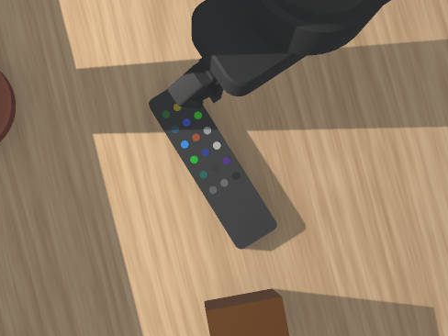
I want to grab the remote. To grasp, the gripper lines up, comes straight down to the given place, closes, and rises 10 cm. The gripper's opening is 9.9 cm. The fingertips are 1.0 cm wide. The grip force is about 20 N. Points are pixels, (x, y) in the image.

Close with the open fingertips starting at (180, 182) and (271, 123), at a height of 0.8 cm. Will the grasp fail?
No.
